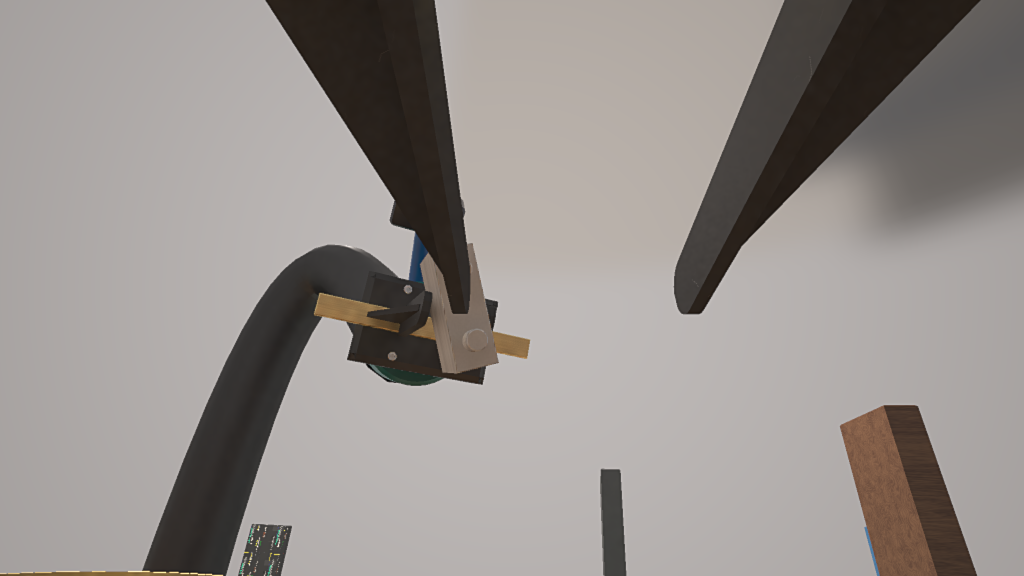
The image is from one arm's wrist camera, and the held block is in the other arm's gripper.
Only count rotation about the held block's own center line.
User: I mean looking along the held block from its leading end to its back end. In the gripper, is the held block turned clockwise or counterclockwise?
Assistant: Counterclockwise

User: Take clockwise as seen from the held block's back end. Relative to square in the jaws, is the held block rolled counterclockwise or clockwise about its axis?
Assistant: Clockwise

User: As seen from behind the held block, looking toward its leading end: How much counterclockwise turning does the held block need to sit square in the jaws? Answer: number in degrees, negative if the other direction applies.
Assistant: +24

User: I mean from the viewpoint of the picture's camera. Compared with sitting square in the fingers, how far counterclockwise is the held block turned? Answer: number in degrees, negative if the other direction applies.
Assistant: +24
